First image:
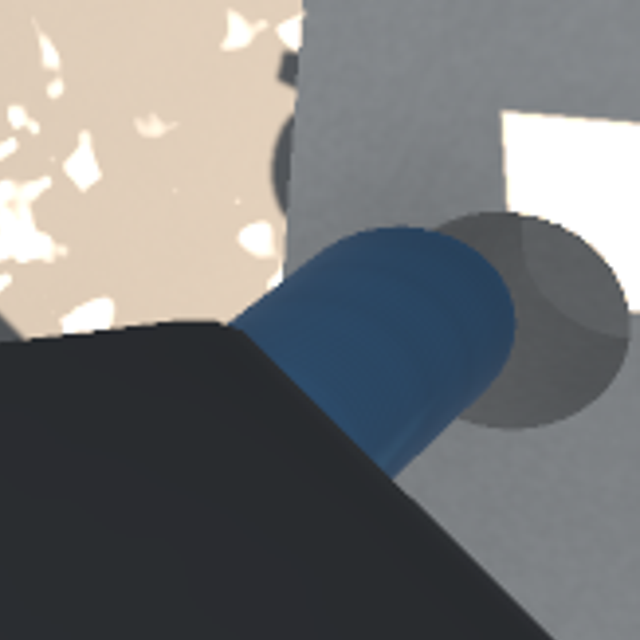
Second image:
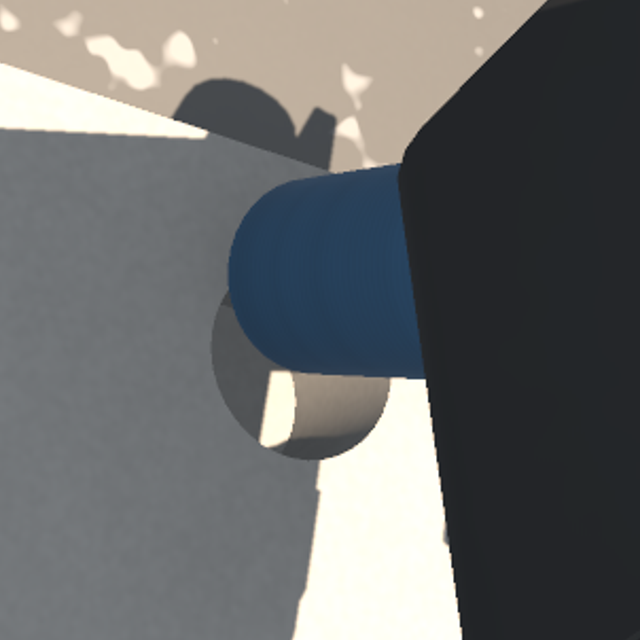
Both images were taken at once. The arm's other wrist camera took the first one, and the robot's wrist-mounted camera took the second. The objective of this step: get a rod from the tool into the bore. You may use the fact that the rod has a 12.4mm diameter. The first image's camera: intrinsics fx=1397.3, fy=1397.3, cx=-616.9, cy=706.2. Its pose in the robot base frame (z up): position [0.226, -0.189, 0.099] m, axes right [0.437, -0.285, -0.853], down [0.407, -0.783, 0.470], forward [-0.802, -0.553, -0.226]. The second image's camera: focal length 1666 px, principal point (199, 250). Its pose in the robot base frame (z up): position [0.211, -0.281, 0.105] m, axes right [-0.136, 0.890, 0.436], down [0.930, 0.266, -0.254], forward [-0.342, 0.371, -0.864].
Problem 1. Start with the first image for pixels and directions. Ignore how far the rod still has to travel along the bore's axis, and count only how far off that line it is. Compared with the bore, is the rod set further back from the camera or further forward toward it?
Further back

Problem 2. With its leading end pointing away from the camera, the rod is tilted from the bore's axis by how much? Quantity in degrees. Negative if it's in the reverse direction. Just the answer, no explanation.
11

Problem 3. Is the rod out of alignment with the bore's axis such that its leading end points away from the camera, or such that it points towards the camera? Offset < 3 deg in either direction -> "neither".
away

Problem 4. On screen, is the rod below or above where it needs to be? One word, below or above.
above

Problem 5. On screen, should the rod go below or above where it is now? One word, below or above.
below
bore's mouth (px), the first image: (497, 323)
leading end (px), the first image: (390, 328)
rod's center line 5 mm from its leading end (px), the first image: (351, 362)
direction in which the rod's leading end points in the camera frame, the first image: [0.76, -0.51, 0.41]
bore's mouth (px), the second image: (303, 357)
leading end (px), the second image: (314, 275)
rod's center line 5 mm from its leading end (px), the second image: (356, 273)
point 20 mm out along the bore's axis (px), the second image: (489, 282)
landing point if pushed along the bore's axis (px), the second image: (303, 281)
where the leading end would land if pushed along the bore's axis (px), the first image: (407, 318)

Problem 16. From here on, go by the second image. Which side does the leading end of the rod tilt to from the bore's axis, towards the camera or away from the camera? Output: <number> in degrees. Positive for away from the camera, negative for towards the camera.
5

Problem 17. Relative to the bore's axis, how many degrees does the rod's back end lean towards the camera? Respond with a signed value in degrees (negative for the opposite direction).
5
